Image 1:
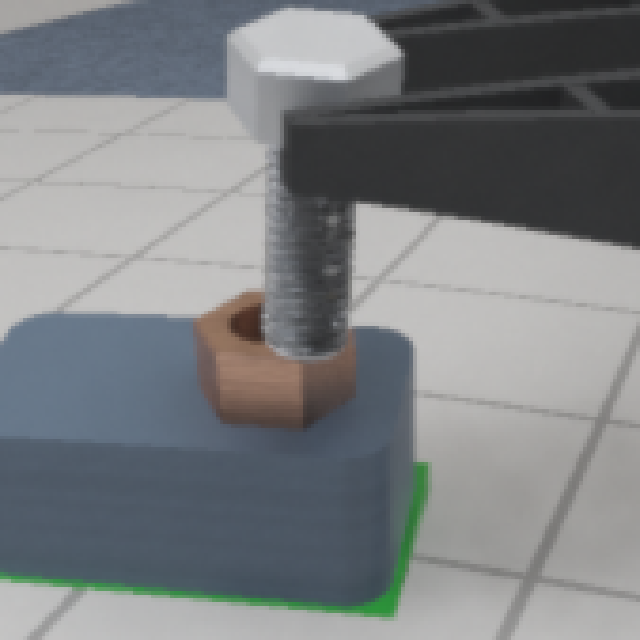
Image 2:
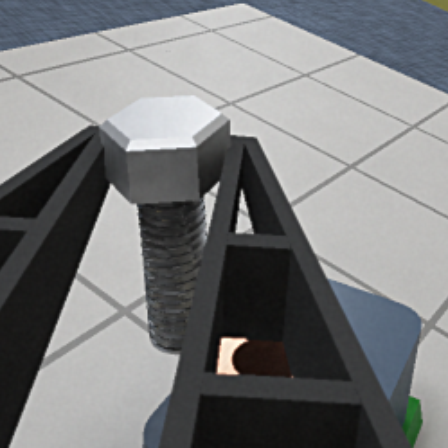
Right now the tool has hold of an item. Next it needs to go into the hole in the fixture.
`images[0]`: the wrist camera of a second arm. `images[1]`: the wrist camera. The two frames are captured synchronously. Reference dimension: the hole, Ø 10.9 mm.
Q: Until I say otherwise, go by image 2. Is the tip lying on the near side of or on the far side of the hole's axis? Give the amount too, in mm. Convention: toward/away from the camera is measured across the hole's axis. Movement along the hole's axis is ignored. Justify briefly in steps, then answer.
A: Image 2: tip at (181, 333), hole at (265, 360)
Image 1: tip at (306, 338), hole at (272, 322)
Let g be the gap along the axis, d the offset away from image 2's camera, and s the offset to the right in image 2
s ≈ -13.6 mm
In image 2 it looks 2.5 mm out along the axis: 0.77 g + 0.64 d + 0.04 s = 2.5
In image 1 it looks 3.7 mm across the axis (right is positive): -0.98 d - 0.22 s = 3.7
Solving: g = 4.6 mm, d = -0.7 mm
Answer: 0.7 mm to the near side
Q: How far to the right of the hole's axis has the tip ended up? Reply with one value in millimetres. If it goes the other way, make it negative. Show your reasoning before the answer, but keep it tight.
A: Tip at (181, 333), hole at (265, 360)
Gap along the axis ≈ 4.7 mm
Pushed straight in, it lands at (179, 358)
Its miss has a component of 85.4 px left
Scale that way ≈ 6.3 px/mm
Offset = 85.4 / 6.3 = 13.6 mm
Answer: -13.6
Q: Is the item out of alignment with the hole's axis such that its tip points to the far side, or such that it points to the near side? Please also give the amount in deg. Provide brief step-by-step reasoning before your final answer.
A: If it were straight, the item would be seen about 52° from end-on
It's seen about 50° from end-on
Its back end leans 52 - 50 = 2° to the near side, so its tip points to the far side
Answer: 2° to the far side
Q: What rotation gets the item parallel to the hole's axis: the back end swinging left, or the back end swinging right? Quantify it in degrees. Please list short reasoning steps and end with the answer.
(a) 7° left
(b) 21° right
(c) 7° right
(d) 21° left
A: Tip at (181, 333)
30 mm back along its center line: (168, 163)
If it were straight, that would be at (193, 159)
The difference has a component of 24.0 px left
At about 7.03 px/mm, that's 24.0 / 7.03 = 3.4 mm
Its back end leans asin(3.4 / 30) = 7° that way, so its tip points right
Answer: c
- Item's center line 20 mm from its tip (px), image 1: (311, 184)
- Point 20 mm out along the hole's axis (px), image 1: (261, 172)
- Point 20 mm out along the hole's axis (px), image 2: (277, 251)
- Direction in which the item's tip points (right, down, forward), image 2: [0.01, 0.94, 0.34]
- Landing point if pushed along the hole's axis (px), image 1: (308, 373)
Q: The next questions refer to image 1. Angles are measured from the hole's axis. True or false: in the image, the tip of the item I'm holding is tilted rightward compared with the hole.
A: False
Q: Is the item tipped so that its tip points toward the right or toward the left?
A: Its tip points toward the left.
